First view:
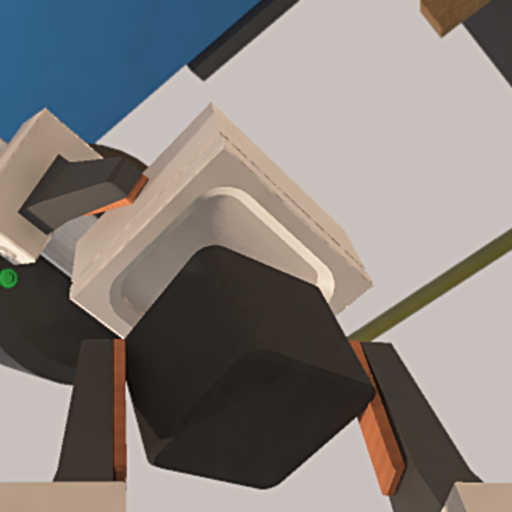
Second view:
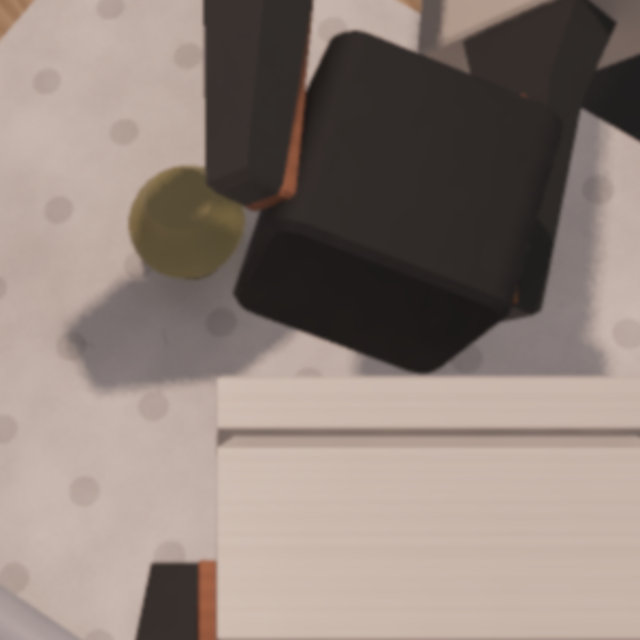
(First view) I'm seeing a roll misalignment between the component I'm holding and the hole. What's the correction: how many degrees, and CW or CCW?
10° CW

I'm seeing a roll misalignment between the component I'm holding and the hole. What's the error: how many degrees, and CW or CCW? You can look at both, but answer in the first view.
10° CCW

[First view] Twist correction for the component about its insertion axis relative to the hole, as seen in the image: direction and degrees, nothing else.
clockwise 10°

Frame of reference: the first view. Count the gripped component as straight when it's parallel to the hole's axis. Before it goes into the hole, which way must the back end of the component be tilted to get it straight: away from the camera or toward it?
The back end must be tilted 16° toward the camera.

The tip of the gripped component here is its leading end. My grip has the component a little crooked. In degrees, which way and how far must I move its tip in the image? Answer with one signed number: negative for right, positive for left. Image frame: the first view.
-9°

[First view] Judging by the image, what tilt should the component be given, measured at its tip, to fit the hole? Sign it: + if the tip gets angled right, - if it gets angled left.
9°

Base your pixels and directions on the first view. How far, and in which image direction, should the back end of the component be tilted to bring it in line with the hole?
9° to the left

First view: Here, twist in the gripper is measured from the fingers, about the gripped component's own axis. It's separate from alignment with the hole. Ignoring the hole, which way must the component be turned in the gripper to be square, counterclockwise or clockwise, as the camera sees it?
It must be turned counterclockwise in the gripper.

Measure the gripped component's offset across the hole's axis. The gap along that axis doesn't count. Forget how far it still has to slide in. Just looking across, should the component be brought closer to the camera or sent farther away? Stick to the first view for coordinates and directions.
farther away

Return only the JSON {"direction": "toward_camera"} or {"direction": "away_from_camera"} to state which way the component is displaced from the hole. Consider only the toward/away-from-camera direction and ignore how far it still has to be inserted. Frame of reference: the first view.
{"direction": "toward_camera"}

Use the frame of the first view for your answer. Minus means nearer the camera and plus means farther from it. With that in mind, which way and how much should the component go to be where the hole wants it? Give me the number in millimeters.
+3.7 mm

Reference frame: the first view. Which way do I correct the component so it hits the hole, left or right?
right

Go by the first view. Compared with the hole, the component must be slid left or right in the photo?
Right
